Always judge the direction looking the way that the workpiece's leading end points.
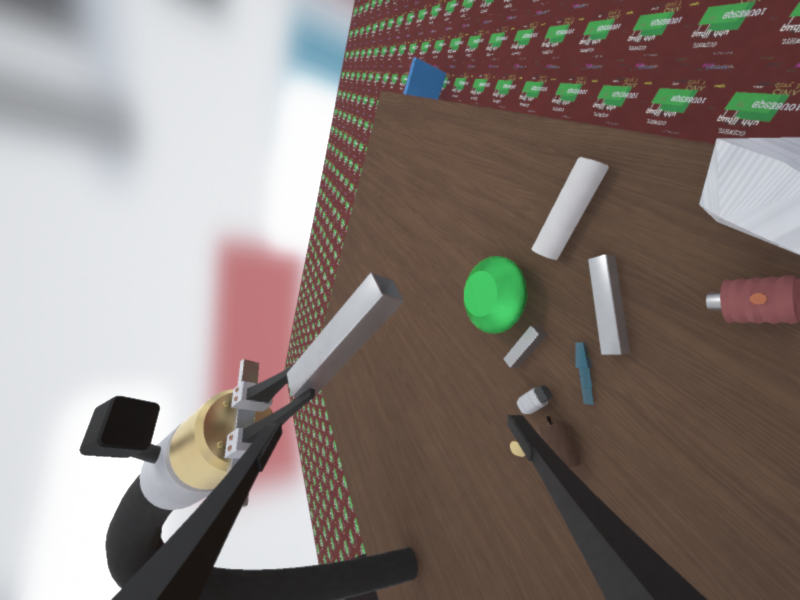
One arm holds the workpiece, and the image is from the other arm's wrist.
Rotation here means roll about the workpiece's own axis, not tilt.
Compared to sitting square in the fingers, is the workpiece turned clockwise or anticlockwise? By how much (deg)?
Clockwise, 8°
